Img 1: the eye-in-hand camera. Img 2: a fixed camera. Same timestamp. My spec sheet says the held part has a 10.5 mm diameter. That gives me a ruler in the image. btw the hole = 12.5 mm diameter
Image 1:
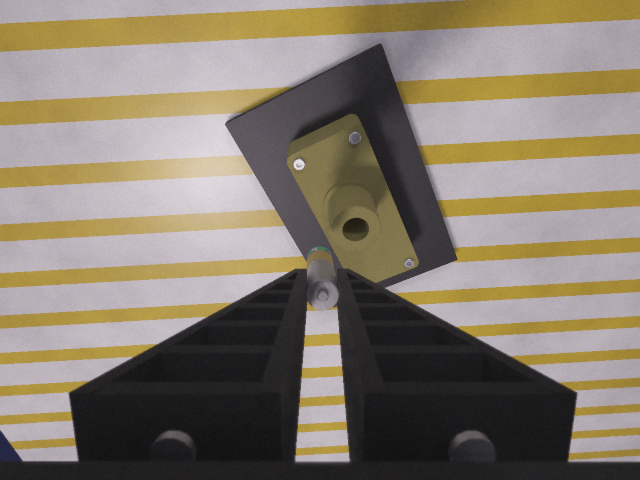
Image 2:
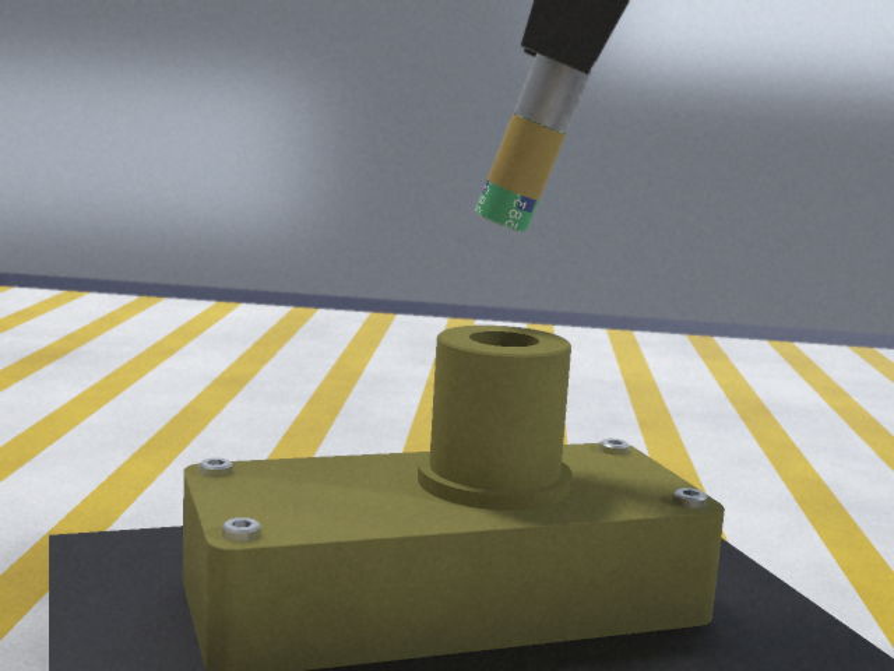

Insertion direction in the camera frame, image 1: [-0.04, -0.51, 0.86]
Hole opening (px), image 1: (355, 229)
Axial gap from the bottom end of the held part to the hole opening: 18.6 mm
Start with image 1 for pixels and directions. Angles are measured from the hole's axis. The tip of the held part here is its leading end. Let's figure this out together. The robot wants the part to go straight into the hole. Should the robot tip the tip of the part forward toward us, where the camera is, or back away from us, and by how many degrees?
Forward toward us, 18 degrees.
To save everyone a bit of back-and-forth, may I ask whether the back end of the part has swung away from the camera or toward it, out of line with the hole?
Toward
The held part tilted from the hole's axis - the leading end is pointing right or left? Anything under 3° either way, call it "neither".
neither
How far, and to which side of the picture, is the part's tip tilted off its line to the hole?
2° to the left
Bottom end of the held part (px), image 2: (500, 222)
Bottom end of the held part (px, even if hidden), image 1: (319, 258)
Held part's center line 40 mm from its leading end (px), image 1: (322, 291)
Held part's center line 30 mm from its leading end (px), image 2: (561, 69)
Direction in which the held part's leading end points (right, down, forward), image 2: [-0.36, 0.91, 0.22]
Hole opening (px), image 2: (504, 338)
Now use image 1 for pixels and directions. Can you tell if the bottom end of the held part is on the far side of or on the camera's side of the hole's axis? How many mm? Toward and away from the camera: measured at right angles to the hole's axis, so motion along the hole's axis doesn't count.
Far side, 0.5 mm
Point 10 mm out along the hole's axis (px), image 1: (358, 240)
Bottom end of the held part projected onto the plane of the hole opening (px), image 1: (318, 236)
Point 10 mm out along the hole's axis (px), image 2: (508, 283)
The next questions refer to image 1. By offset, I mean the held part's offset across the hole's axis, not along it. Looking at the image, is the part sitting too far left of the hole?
Yes
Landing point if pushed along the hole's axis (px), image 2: (493, 318)
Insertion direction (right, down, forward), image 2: [-0.06, 0.98, 0.21]
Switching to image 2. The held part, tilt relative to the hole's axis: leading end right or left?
Left
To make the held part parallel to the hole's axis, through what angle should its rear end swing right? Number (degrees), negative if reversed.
-18
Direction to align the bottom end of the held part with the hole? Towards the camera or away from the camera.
Towards
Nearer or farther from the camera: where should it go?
nearer
